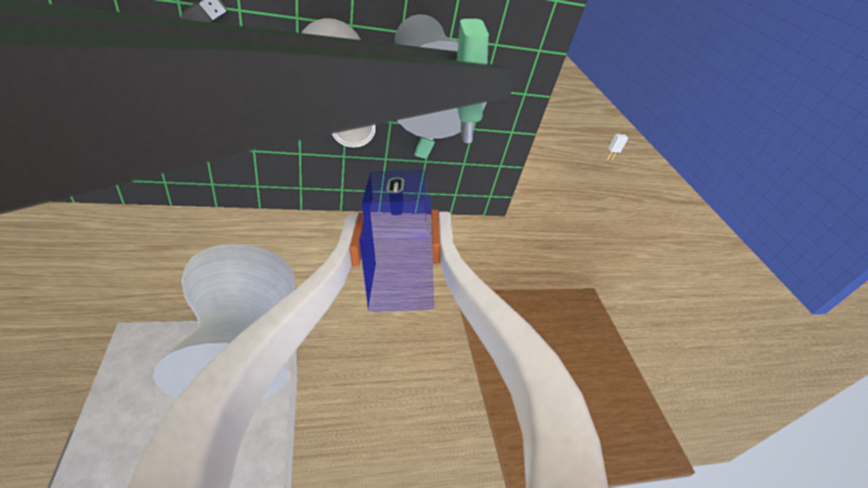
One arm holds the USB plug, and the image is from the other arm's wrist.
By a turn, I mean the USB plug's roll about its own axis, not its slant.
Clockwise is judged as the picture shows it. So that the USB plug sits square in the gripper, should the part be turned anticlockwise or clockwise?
anticlockwise
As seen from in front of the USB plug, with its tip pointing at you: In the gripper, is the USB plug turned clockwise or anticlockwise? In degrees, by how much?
18° anticlockwise
